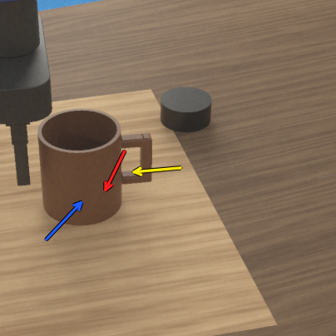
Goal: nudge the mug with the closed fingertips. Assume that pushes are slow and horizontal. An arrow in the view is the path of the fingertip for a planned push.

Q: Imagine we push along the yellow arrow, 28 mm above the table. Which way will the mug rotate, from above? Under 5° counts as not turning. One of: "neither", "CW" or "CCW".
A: neither
